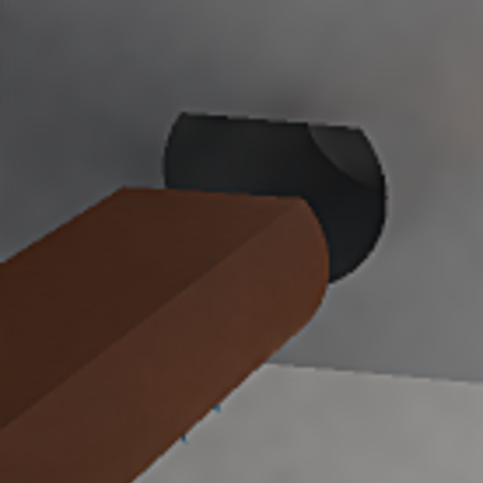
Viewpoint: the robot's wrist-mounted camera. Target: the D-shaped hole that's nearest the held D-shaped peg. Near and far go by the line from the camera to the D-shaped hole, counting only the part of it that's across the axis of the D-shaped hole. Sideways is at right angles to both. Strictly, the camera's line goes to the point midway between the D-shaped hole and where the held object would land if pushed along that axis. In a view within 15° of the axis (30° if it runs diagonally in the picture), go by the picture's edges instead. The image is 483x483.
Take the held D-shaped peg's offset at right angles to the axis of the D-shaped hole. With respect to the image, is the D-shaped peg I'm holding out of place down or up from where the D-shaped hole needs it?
down
